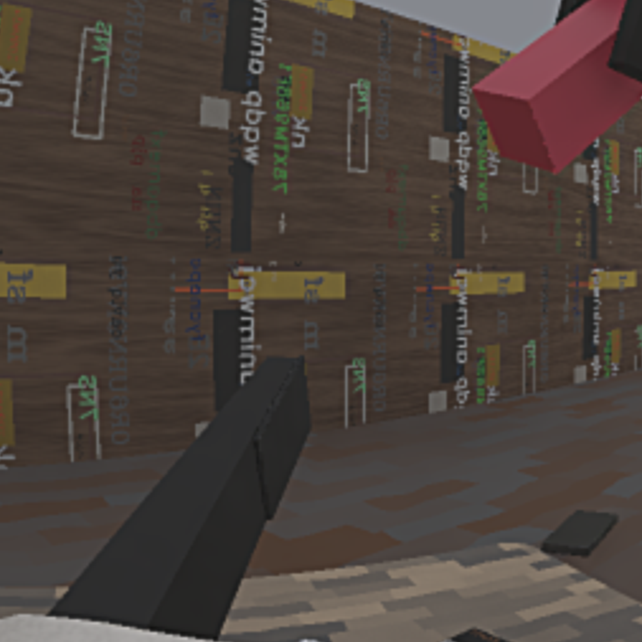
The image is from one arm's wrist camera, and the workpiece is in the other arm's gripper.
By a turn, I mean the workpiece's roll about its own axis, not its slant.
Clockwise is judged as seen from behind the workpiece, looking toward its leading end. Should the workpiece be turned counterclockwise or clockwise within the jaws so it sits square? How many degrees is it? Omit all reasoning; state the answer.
Clockwise, 14°
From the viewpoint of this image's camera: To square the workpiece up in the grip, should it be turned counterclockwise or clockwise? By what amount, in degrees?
Counterclockwise, 14°
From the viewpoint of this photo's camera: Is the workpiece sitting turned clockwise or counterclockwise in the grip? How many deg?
Clockwise, 14°
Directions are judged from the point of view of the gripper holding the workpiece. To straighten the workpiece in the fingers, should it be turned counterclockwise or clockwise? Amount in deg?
Clockwise, 14°
